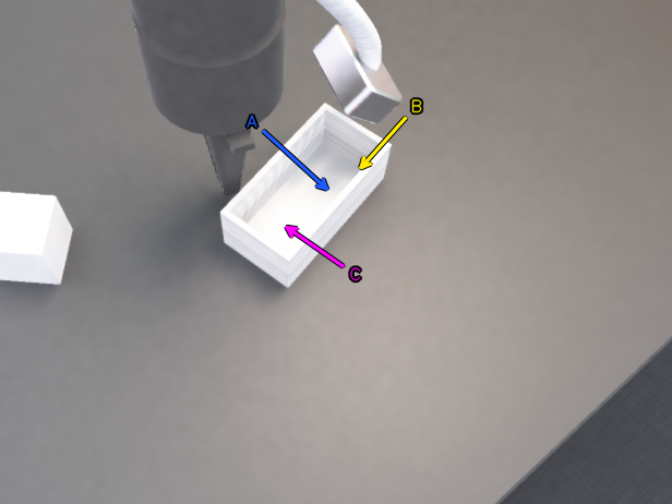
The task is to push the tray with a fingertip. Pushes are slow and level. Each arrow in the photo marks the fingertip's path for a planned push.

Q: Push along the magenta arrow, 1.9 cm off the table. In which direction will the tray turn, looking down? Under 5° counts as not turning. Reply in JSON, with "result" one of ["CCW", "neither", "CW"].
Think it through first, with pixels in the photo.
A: The push goes from [342, 266] to [287, 227].
In the photo, it goes mostly left.
The center of mass is at [306, 197].
The push's line passes below the center of mass.
Pushing left, below the center of mass, turns it clockwise.
Answer: {"result": "CW"}
